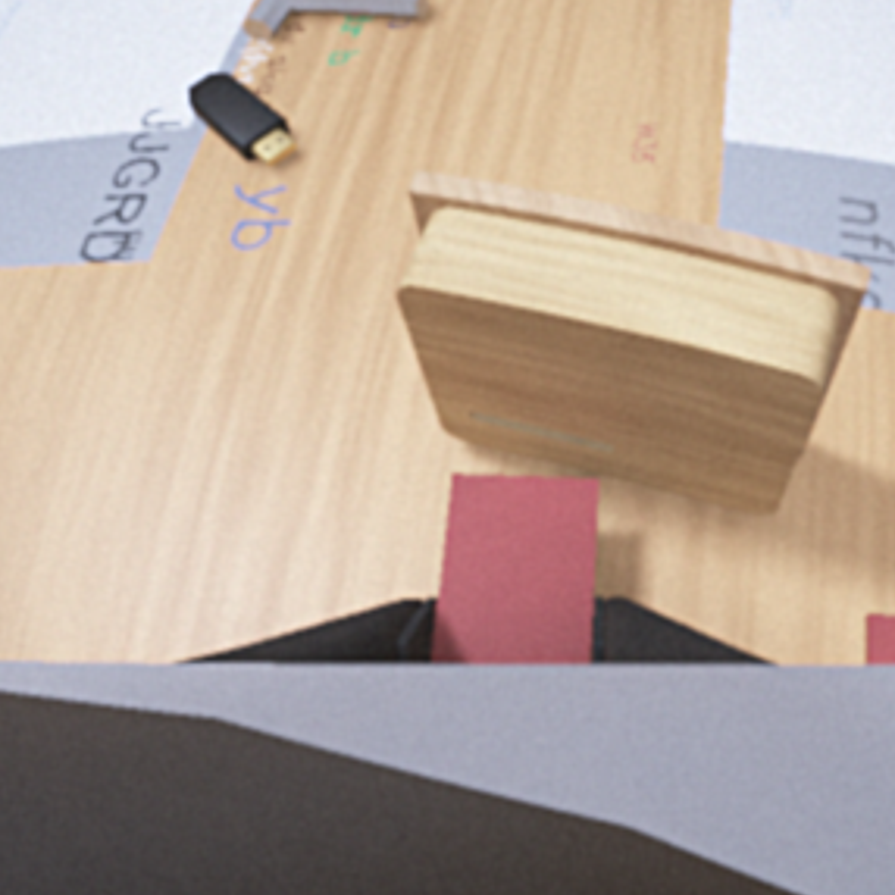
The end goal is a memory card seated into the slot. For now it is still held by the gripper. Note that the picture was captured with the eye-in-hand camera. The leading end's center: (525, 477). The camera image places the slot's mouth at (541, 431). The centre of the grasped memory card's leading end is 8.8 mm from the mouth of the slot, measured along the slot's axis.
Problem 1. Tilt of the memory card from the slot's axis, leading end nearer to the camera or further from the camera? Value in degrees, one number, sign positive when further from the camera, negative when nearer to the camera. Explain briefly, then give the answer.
If it were straight, the memory card would be seen about 68° from end-on
It's seen about 65° from end-on
Its back end leans 68 - 65 = 3° nearer to the camera, so its leading end points further from the camera
=> 3
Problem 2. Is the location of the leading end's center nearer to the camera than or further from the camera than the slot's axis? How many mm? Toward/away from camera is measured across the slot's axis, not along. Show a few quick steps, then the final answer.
Leading end at (525, 477), slot at (541, 431)
Gap along the axis ≈ 8.8 mm
Pushed straight in, it lands at (541, 431)
Its miss has a component of 0.3 px nearer to the camera
Scale that way ≈ 2.55 px/mm
Offset = 0.3 / 2.55 = 0.1 mm
=> Nearer, 0.1 mm
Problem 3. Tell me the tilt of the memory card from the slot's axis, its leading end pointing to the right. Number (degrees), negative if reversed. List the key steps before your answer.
Leading end at (525, 477)
30 mm back along its center line: (511, 657)
If it were straight, that would be at (467, 650)
The difference has a component of 43.1 px to the right
At about 6.54 px/mm, that's 43.1 / 6.54 = 6.6 mm
Its back end leans asin(6.6 / 30) = 13° that way, so its leading end points to the left
=> -13
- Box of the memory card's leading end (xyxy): [451, 472, 599, 484]
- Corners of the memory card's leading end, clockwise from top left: (451, 472), (599, 478), (599, 484), (453, 477)
